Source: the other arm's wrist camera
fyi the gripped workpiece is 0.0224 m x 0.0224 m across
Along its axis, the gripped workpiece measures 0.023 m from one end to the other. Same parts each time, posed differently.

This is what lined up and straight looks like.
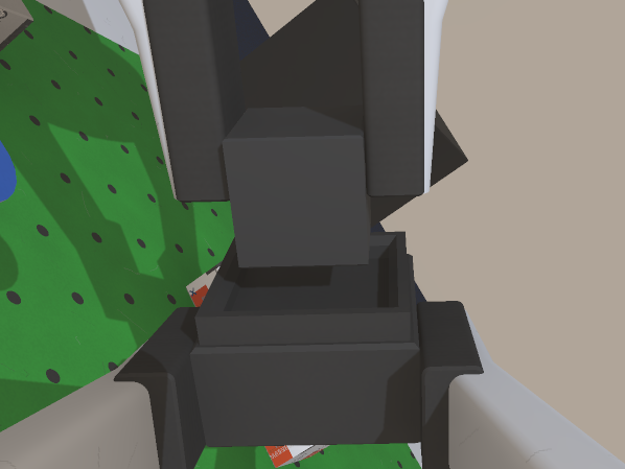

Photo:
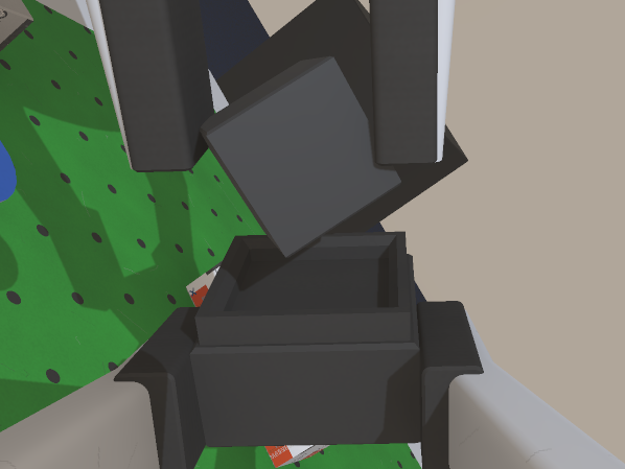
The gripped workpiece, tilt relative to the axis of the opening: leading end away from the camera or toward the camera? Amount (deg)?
Toward, 4°
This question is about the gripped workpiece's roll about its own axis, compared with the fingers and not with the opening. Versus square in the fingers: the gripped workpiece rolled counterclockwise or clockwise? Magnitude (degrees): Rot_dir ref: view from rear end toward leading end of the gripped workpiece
Counterclockwise, 21°
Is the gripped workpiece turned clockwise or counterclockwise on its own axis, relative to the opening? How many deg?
Counterclockwise, 21°
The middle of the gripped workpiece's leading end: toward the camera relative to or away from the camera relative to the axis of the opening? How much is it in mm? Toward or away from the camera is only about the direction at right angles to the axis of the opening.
Toward, 5.8 mm
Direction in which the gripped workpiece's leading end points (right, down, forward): [0.47, 0.78, 0.40]

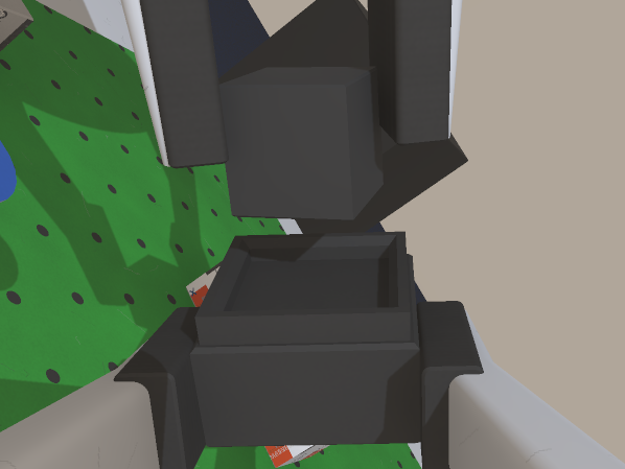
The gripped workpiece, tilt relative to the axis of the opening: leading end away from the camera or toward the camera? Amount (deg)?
Toward, 3°
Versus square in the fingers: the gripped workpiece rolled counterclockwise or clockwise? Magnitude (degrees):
Clockwise, 27°
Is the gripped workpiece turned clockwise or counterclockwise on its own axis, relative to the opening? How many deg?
Clockwise, 13°
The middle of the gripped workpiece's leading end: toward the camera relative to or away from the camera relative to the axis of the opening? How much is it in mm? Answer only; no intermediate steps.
Away, 4.4 mm
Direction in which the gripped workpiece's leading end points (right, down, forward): [0.04, 0.90, 0.43]
